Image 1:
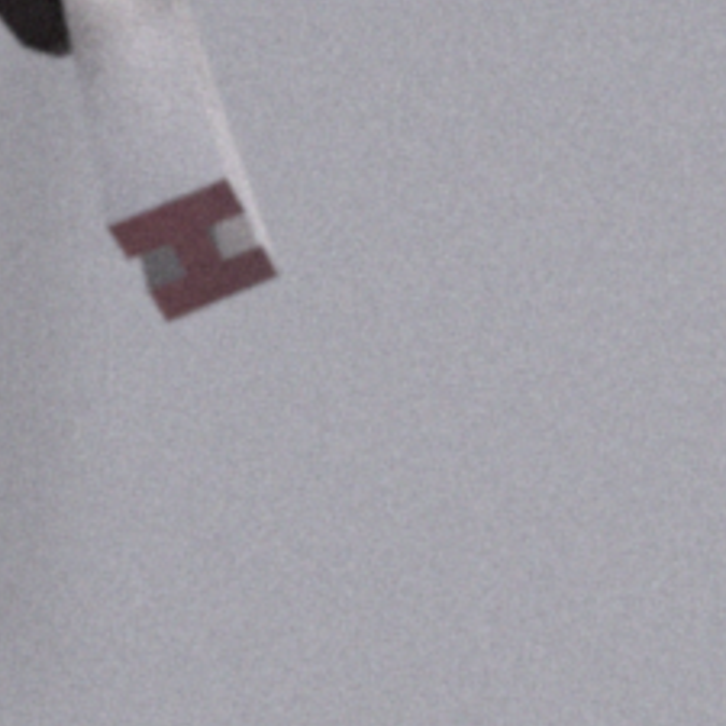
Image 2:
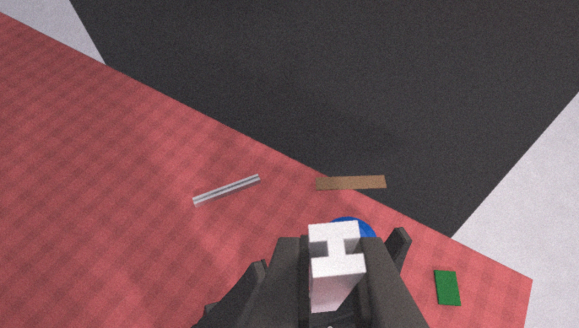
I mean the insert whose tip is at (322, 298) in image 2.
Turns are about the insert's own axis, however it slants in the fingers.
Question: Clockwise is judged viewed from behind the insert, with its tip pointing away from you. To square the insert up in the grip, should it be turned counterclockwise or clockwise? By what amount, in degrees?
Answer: Clockwise, 5°
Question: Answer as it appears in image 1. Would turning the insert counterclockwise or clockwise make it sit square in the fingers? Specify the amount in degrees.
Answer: Counterclockwise, 5°
